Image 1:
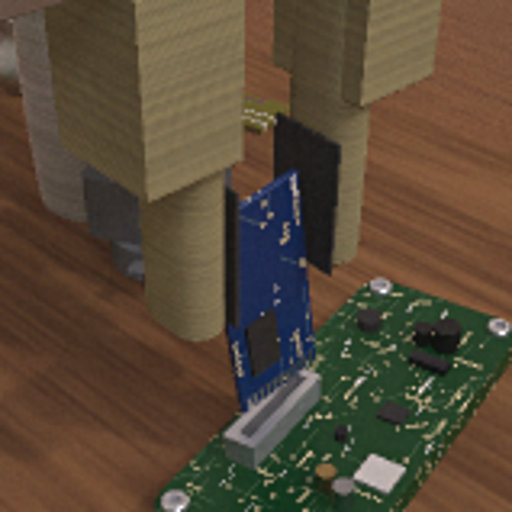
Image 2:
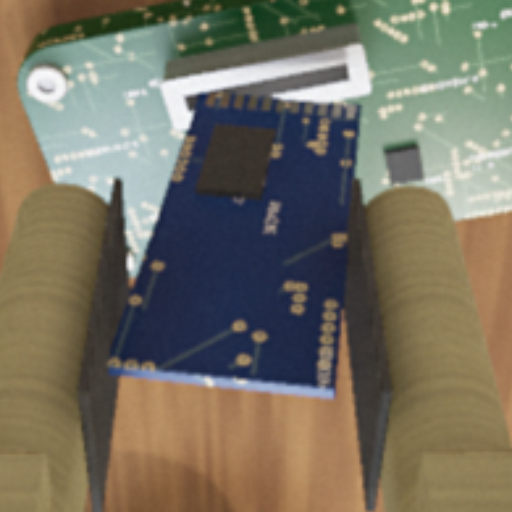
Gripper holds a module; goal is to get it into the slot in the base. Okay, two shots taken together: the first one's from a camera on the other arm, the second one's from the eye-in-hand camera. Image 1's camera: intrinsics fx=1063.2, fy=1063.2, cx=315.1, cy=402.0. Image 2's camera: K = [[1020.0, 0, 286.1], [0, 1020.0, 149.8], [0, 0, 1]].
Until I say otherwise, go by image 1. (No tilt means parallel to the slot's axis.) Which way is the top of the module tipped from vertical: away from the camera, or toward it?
toward
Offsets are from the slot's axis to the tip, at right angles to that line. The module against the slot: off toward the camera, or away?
away
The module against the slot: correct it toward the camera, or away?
toward the camera
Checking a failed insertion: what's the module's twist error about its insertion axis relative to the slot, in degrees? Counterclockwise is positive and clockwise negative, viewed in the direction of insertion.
-14°
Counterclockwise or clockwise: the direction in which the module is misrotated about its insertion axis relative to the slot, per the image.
clockwise
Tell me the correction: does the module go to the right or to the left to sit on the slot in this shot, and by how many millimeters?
To the left, 1.2 millimeters
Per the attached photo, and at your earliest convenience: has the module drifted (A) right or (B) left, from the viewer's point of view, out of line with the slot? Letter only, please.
A
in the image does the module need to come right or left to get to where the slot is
left
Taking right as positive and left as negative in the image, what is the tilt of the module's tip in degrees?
5°
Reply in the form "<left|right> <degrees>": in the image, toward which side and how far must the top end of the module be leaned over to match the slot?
right 5
